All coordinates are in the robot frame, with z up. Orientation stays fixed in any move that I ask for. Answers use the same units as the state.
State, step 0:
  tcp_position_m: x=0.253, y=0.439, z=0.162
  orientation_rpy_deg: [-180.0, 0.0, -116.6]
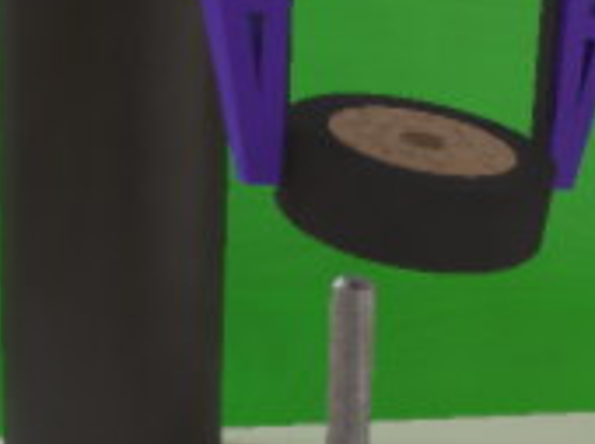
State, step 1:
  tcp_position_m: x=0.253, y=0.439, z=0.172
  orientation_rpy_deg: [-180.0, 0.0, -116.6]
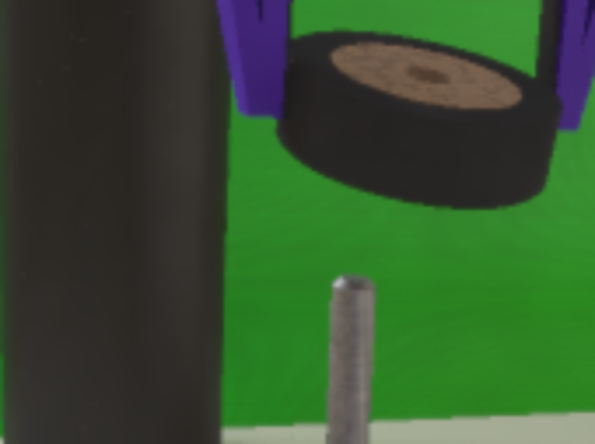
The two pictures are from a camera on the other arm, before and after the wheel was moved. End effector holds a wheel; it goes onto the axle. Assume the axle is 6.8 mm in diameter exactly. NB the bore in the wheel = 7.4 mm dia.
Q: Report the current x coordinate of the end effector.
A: 0.253

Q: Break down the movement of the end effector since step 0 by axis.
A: x=0.000, y=0.000, z=0.010

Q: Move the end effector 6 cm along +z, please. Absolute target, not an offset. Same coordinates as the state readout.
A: x=0.253, y=0.439, z=0.232
